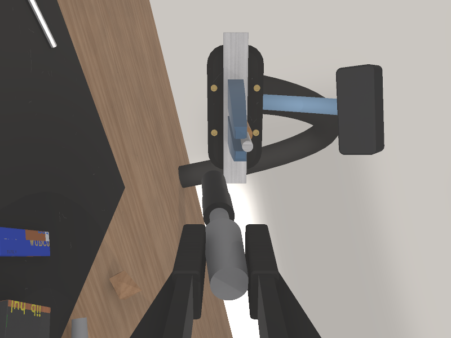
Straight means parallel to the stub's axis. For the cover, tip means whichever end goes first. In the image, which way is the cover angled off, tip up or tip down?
Tip up

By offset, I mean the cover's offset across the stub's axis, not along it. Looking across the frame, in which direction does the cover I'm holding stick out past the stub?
To the left.

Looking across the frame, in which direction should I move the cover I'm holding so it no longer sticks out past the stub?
To the right.

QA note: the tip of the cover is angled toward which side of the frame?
Left

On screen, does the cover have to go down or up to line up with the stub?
Up

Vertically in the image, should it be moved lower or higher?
Higher

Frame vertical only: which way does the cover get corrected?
Toward the top
